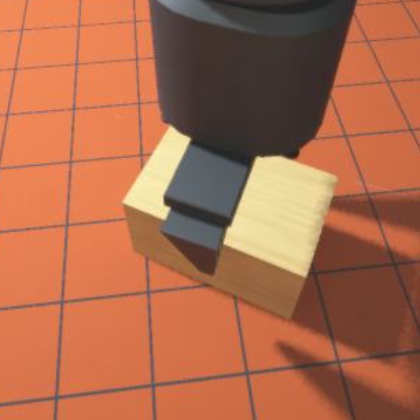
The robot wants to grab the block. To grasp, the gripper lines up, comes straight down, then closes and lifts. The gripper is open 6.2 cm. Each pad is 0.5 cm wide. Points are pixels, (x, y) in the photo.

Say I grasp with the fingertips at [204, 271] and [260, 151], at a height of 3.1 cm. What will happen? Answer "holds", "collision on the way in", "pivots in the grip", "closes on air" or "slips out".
holds
